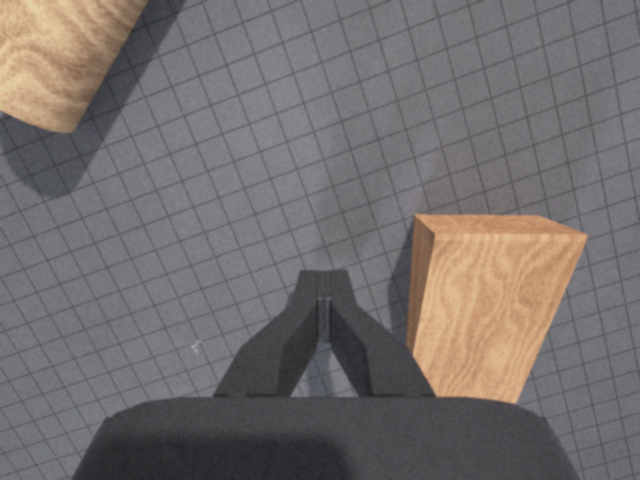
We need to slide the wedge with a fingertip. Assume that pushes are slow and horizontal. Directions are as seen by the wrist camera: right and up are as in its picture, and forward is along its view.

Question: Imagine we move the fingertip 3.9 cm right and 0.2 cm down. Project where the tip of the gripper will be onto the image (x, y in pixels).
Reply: (441, 296)

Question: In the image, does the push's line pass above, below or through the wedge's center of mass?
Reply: Through it

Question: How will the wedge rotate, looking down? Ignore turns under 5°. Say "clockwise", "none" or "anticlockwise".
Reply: none
